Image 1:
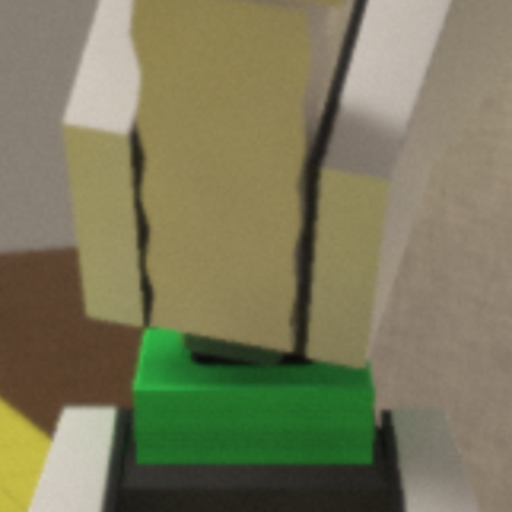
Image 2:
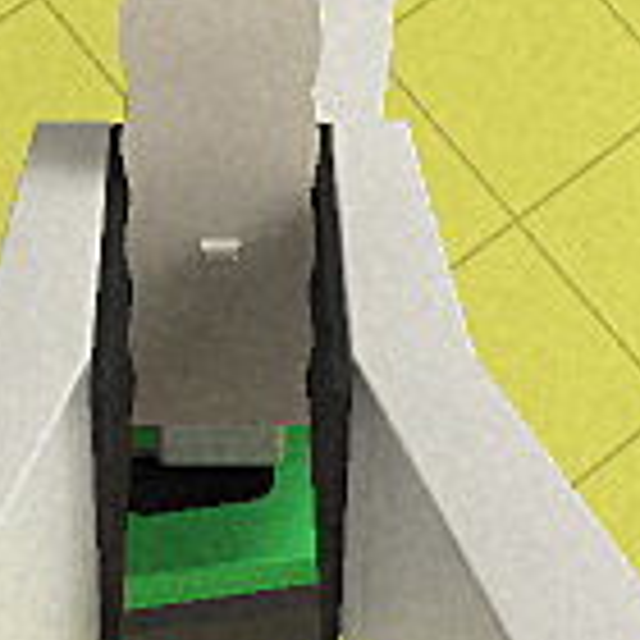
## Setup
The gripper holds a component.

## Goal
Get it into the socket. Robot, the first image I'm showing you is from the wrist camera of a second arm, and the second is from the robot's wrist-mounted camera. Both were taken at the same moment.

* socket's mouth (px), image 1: (254, 355)
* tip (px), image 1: (232, 346)
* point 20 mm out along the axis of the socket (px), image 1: (254, 137)
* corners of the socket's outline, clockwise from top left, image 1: (196, 346), (312, 346), (313, 364), (194, 364)
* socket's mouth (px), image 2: (194, 474)
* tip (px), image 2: (220, 452)
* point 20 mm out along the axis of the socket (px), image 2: (228, 371)
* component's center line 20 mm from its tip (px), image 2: (220, 230)
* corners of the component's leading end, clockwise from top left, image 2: (159, 439), (281, 439), (282, 464), (158, 464)
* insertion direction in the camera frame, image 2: [-0.11, 0.43, 0.90]
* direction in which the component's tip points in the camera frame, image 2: [0.01, 0.81, 0.58]
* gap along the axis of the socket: 1.3 mm
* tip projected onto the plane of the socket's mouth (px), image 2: (218, 458)
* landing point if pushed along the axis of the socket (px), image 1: (232, 359)
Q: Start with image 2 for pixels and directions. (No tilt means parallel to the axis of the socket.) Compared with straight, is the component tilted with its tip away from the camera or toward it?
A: It's tilted with its tip toward the camera.
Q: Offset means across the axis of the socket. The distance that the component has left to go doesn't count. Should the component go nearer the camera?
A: Yes
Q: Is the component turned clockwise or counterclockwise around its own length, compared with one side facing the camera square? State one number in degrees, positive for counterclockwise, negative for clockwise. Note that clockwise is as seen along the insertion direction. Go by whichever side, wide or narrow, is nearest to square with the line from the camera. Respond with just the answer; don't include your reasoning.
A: 0
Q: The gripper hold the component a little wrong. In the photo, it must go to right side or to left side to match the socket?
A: Left side
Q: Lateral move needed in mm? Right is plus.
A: -1.3 mm
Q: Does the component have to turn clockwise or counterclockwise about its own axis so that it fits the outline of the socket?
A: counterclockwise
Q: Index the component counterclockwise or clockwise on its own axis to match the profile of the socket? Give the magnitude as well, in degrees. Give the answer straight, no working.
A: counterclockwise, 12 degrees
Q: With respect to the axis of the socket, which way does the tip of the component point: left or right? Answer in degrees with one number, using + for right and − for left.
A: 14
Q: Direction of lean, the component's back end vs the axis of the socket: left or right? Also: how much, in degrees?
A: left, 14 degrees
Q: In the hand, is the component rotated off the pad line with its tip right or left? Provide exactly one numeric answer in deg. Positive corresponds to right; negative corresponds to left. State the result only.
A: 0
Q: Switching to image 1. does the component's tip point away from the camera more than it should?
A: yes
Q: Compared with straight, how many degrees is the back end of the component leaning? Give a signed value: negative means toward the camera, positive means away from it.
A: -30°
